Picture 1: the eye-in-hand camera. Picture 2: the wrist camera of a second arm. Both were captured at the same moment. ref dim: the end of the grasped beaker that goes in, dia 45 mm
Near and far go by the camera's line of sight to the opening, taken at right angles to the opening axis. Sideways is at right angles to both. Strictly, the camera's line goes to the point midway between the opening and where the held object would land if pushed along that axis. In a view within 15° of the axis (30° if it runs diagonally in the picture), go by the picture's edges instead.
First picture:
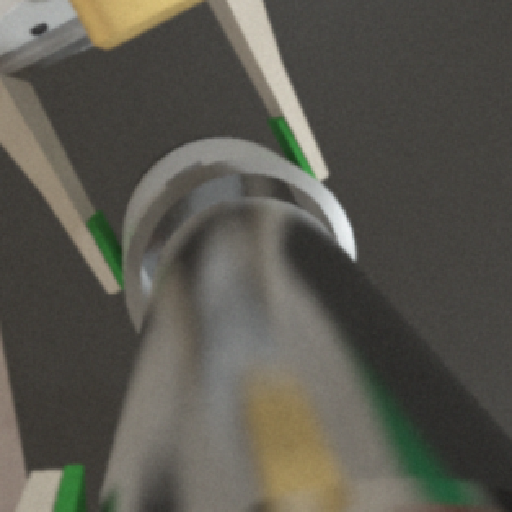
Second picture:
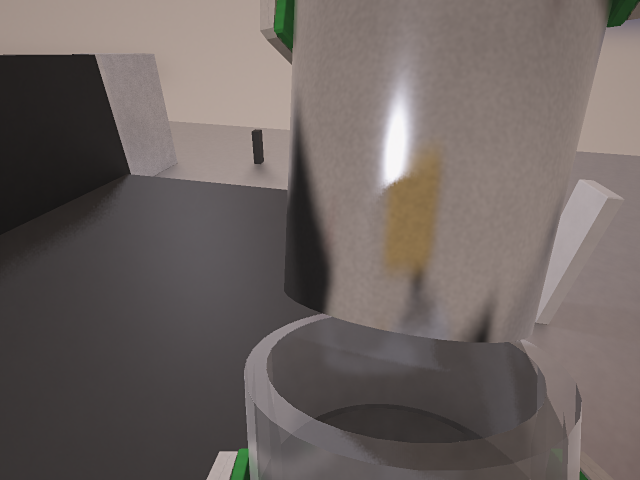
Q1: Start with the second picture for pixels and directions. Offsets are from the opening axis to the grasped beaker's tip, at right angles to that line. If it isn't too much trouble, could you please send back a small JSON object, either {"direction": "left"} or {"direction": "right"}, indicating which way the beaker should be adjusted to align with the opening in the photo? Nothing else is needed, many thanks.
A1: {"direction": "left"}

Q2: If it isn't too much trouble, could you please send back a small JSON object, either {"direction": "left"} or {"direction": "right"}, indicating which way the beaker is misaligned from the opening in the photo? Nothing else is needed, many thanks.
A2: {"direction": "right"}

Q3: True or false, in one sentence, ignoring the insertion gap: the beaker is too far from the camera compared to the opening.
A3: False, it is not too far from the camera.

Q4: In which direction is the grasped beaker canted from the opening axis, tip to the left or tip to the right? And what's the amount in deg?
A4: left, 8°

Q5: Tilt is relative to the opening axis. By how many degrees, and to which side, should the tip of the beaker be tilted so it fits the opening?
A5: 8° to the right

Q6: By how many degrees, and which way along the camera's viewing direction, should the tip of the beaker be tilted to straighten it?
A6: 5° away from the camera
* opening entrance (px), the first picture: (243, 273)
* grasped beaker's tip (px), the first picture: (249, 287)
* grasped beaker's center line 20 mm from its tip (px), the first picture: (264, 346)
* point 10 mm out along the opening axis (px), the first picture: (254, 291)
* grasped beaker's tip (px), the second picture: (396, 300)
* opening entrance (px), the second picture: (392, 351)
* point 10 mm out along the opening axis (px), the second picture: (391, 304)
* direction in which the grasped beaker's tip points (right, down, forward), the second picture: [-0.12, 0.99, 0.03]
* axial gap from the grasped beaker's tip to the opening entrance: 11.7 mm
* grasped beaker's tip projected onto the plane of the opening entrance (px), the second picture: (397, 356)
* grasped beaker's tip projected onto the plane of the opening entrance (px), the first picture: (238, 267)
